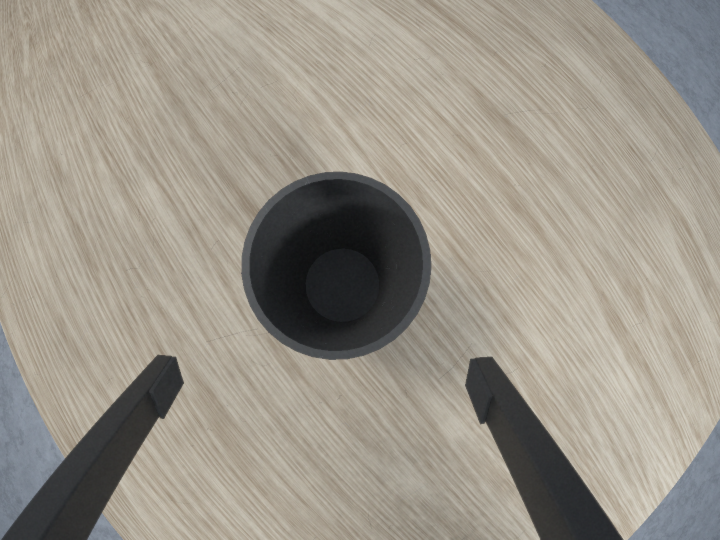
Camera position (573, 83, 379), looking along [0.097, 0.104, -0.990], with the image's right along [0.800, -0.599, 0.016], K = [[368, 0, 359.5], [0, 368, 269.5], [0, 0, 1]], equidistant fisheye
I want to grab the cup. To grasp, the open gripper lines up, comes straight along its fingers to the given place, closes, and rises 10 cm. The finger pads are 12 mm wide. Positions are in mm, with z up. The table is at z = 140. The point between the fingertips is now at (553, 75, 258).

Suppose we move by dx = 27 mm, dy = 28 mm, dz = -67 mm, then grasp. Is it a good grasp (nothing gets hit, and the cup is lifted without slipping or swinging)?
Yes.
